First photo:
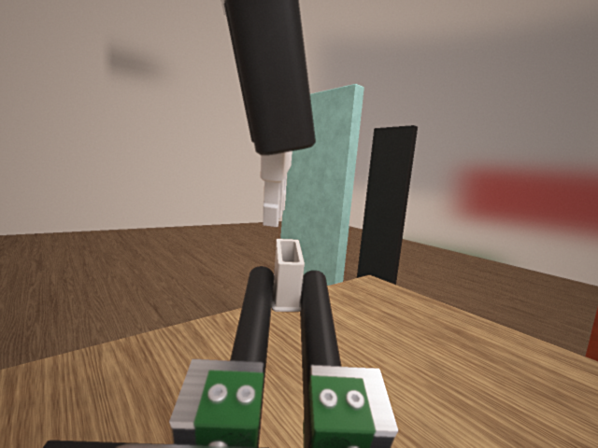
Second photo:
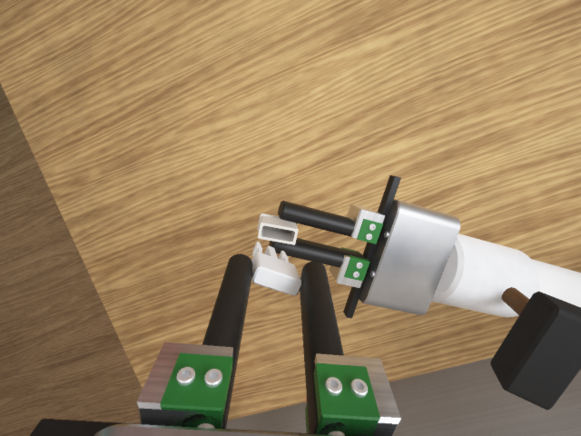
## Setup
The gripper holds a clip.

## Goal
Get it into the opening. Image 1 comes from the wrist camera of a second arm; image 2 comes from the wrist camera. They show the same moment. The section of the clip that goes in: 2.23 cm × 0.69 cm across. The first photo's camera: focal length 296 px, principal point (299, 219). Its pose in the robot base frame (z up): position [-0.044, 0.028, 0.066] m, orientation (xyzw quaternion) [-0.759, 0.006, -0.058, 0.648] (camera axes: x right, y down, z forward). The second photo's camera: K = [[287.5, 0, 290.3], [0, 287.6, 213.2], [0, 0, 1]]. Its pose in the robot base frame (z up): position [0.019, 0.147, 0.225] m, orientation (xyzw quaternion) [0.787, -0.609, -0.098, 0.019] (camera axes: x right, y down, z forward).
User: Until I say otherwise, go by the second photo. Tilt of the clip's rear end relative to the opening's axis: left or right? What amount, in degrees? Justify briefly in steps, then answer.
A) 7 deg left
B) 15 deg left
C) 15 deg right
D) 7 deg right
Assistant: Tip at (268, 251)
30 mm back along its center line: (274, 270)
If it were straight, that would be at (268, 268)
The difference has a component of 6.3 px right
At about 1.79 px/mm, that's 6.3 / 1.79 = 3.5 mm
Its rear end leans asin(3.5 / 30) = 7° that way, so its tip points left
Answer: D
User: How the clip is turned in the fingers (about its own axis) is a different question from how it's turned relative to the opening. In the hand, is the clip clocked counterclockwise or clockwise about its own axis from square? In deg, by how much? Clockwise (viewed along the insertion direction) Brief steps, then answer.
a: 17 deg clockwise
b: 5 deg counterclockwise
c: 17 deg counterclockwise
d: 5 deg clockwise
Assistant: Across its tip, its midline runs from (254, 246) to (282, 255)
Square in the fingers, that would run from (253, 250) to (283, 251)
So it's rolled about 17° clockwise
Answer: a
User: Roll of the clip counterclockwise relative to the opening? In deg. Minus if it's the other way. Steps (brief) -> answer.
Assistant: Across its tip, its midline runs from (254, 246) to (282, 255)
Matched to the opening, that would run from (253, 249) to (283, 253)
So it's rolled about 12° clockwise
Answer: -12
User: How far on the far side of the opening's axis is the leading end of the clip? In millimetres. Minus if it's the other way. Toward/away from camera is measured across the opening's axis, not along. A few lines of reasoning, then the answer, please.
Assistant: The second photo: tip at (268, 251), opening at (278, 233)
The first photo: tip at (274, 216), opening at (289, 250)
Let g be the gap along the axis, d the offset away from the second photo's camera, and s the offset to the right in the second photo
s ≈ -6.5 mm
In the second photo it looks 10.9 mm out along the axis: 0.27 g + 0.96 d + 0.06 s = 10.9
In the first photo it looks 16.0 mm out along the axis: 0.9 g - 0.14 d - 0.42 s = 16.0
Solving: g = 15.9 mm, d = 7.3 mm
Answer: +7.3
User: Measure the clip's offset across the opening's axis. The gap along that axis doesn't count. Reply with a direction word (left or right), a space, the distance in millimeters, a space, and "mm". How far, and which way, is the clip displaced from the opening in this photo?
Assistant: left 6.5 mm
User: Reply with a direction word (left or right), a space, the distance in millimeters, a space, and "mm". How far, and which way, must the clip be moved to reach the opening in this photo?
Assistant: right 6.5 mm
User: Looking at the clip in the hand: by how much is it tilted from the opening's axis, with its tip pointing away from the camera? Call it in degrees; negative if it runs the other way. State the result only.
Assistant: -3
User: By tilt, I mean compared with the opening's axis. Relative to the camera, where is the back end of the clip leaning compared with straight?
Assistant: Away from the camera
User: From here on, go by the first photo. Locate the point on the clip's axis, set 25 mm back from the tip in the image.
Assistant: (276, 167)
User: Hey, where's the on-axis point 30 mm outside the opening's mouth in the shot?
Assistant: (294, 192)
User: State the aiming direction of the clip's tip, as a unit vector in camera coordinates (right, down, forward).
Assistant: [-0.08, 0.88, 0.46]
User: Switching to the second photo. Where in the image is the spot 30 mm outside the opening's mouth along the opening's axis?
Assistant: (279, 246)
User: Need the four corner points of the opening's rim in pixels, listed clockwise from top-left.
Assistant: (262, 225), (295, 231), (293, 242), (260, 236)
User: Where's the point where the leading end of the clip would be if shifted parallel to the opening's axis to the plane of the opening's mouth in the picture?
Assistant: (269, 243)
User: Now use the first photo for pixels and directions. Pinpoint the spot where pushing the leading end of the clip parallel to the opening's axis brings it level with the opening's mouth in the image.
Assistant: (272, 245)
